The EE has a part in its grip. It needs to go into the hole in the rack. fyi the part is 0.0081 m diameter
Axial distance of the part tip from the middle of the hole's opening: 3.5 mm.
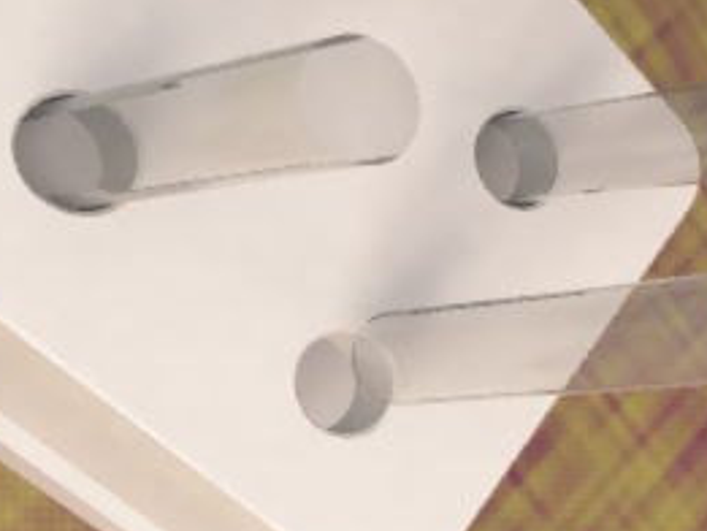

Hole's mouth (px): [348, 383]
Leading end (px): [390, 359]
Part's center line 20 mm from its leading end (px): [544, 345]
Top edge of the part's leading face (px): [386, 316]
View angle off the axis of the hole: 28.9°
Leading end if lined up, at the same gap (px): [370, 382]
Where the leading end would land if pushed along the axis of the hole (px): [368, 360]

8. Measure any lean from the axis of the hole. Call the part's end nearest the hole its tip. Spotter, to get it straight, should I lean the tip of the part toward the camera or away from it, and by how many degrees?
Away from the camera, 4.4°

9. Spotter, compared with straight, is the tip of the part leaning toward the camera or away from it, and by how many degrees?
Toward the camera, 4.4°

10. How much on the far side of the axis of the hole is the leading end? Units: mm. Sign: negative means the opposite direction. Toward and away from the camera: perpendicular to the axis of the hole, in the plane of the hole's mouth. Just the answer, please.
2

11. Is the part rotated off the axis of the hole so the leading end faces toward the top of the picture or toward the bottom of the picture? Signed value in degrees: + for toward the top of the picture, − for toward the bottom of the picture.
-2.6

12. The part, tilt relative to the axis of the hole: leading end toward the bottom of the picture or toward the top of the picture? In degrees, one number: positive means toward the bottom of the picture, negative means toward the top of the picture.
2.6
